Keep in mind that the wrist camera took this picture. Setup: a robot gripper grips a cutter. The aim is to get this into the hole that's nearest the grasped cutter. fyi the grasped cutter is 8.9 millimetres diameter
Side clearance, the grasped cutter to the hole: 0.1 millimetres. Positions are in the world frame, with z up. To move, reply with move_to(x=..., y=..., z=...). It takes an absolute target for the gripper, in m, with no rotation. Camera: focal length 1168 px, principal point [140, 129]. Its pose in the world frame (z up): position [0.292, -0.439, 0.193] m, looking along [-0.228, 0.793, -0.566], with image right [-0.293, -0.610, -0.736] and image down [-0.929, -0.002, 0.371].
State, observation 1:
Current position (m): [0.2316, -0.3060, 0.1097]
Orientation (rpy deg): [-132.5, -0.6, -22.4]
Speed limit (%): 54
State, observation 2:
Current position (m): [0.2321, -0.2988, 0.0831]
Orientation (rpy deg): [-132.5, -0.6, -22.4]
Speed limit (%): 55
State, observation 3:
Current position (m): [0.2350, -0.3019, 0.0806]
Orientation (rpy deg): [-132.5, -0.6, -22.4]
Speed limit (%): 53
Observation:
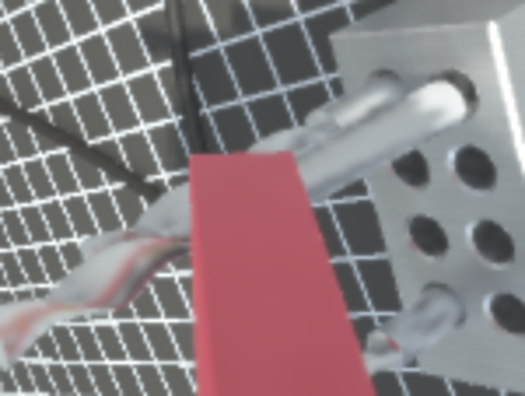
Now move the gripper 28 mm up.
move_to(x=0.2350, y=-0.3019, z=0.1086)
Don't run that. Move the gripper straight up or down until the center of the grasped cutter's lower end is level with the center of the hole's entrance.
move_to(x=0.2350, y=-0.3019, z=0.0781)
